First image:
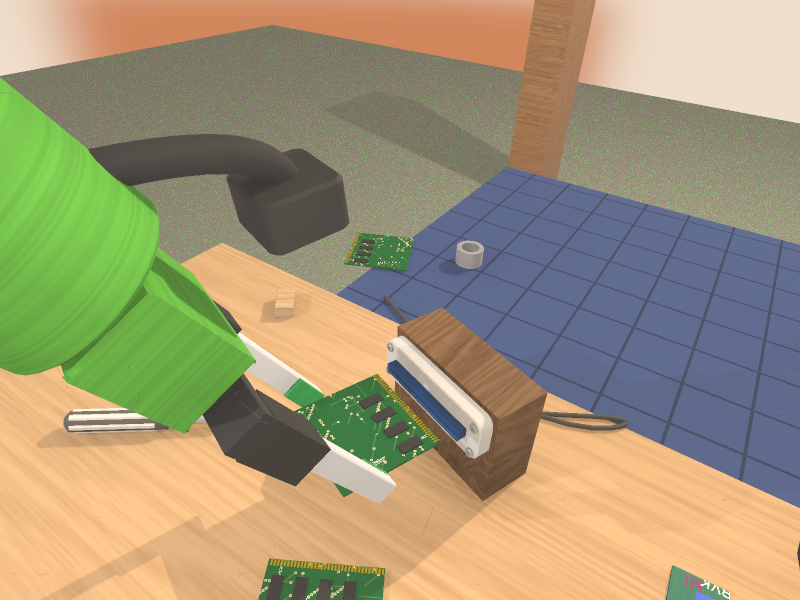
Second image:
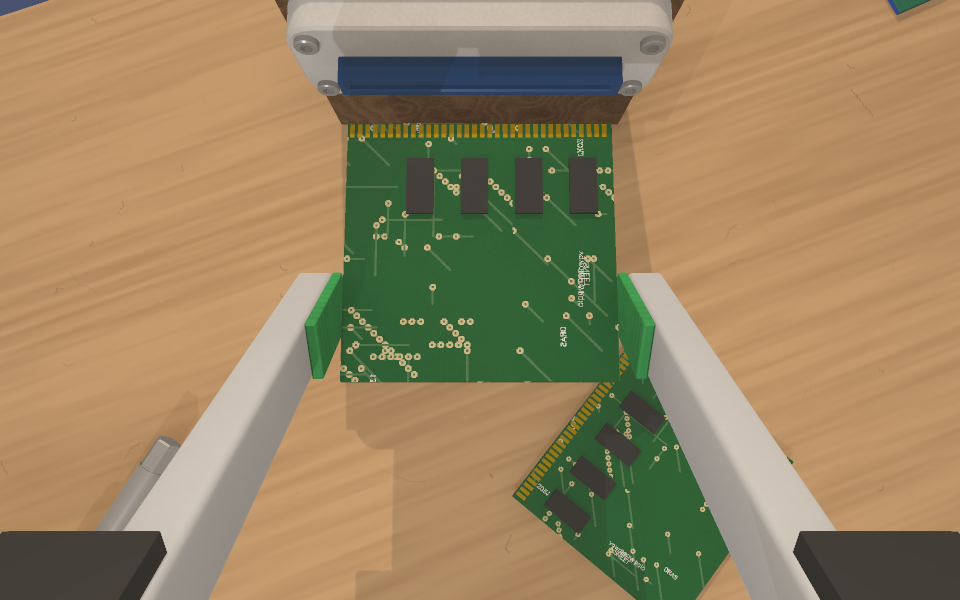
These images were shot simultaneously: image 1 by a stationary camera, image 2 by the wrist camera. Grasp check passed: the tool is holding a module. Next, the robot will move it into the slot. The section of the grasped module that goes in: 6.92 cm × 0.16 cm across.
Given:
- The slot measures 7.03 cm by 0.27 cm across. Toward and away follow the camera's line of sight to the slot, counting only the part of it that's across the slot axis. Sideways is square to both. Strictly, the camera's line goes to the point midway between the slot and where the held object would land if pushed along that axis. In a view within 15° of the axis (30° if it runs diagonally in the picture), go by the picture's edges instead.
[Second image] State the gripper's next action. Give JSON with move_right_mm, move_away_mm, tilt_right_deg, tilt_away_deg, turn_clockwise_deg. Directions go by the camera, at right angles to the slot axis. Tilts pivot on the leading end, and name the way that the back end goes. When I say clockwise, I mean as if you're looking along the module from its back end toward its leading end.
{"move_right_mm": 0.1, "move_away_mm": 0.1, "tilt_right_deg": 0, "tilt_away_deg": 0, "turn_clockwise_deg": 0}
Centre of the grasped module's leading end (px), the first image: [407, 406]
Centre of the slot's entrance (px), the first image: [420, 399]
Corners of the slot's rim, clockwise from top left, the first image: [389, 367], [454, 433], [454, 436], [389, 370]
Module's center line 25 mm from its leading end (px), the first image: [374, 422]
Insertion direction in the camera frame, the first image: [0.82, -0.31, 0.49]
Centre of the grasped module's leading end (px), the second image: [479, 124]
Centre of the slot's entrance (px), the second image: [480, 88]
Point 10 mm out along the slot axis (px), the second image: [480, 123]
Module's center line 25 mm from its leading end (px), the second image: [479, 216]
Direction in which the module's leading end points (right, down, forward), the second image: [0.00, -0.99, 0.14]
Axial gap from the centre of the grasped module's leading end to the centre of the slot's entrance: 10.1 mm
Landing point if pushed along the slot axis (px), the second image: [479, 88]
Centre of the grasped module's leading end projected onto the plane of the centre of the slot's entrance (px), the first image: [420, 399]
